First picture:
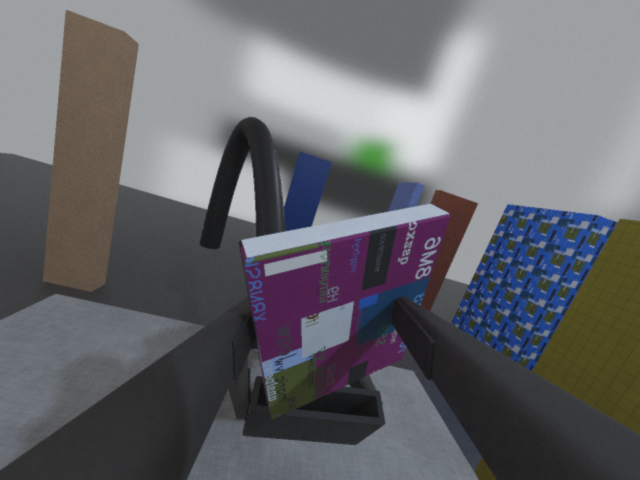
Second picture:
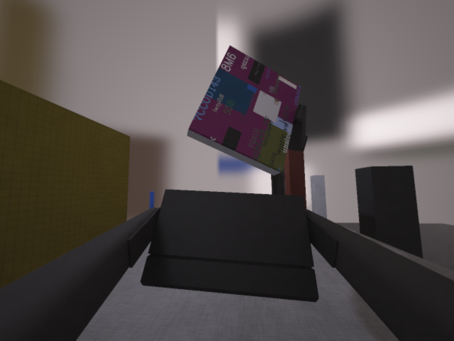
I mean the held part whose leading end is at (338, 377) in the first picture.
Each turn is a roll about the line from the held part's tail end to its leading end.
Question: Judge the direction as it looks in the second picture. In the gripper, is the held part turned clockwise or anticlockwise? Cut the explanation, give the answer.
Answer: clockwise

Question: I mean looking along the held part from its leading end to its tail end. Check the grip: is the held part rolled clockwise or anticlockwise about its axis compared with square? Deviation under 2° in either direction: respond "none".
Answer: clockwise

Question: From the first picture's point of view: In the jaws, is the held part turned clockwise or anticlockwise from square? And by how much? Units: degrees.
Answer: 23° anticlockwise

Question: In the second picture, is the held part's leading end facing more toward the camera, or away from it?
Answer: toward
